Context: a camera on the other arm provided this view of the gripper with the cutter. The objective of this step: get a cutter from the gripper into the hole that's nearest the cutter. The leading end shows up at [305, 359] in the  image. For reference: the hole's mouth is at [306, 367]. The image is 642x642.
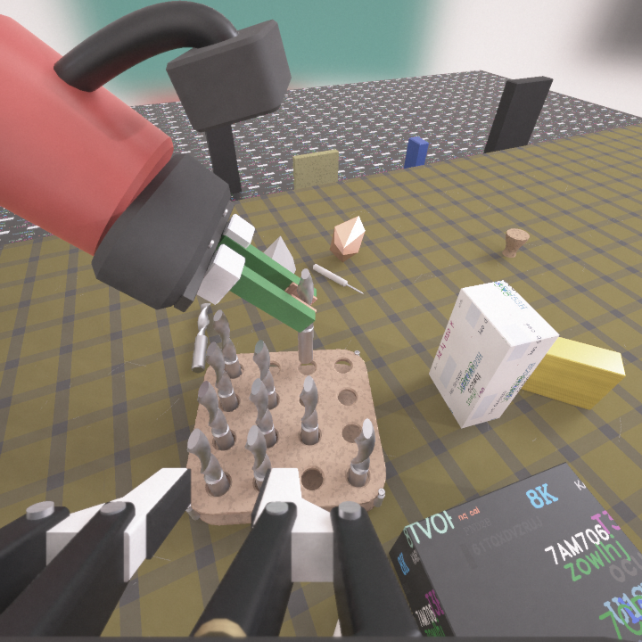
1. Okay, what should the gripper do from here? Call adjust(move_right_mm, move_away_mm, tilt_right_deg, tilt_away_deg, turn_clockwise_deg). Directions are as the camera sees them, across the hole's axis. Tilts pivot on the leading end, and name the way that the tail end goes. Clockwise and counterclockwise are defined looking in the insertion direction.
adjust(0.7, 0.4, -1, -1, 0)
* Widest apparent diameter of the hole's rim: 17 px
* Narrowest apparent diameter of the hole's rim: 14 px
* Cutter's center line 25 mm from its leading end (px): [305, 336]
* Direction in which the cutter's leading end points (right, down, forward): [-0.03, 0.72, 0.70]
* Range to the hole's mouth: 28.2 cm
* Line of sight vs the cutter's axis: 40 deg
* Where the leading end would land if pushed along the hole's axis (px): [306, 367]
